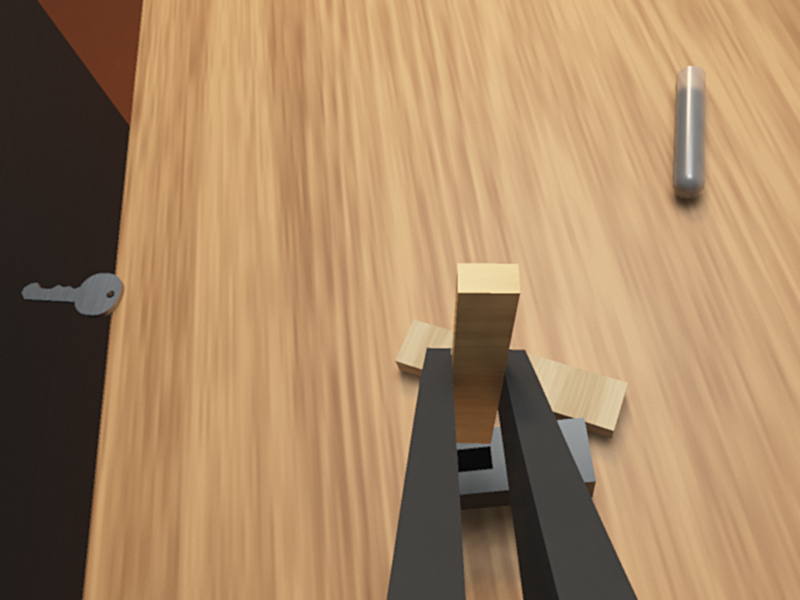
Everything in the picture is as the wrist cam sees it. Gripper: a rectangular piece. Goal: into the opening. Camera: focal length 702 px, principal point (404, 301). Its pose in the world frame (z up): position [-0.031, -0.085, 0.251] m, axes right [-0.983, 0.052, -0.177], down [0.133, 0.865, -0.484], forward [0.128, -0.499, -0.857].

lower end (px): (469, 431)
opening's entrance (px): (472, 459)
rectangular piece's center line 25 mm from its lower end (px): (473, 393)
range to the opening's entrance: 24.1 cm
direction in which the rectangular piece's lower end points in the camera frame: [0.02, 0.56, 0.82]
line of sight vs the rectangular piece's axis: 24°
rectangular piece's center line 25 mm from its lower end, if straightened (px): (459, 401)
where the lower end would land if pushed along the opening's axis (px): (477, 459)
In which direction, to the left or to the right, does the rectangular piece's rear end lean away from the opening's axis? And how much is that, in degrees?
10° right
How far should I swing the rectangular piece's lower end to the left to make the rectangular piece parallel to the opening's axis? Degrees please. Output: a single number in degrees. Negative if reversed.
-10
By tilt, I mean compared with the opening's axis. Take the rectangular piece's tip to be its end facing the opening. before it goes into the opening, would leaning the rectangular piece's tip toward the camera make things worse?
yes
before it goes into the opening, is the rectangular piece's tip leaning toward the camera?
yes
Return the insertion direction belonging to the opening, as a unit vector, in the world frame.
[0.00, 0.00, -1.00]
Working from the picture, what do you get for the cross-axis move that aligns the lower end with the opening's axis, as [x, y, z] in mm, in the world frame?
[1.7, -0.1, 0.0]
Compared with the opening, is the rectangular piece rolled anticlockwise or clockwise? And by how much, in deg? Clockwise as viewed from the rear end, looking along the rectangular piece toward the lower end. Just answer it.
5° clockwise
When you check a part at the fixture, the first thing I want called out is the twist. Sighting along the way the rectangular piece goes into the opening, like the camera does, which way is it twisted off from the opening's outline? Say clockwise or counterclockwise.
clockwise
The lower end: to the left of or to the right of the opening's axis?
right
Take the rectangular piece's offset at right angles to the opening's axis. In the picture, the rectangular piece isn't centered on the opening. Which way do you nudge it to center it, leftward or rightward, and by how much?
Leftward, 1.6 mm
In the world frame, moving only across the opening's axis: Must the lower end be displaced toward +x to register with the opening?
yes
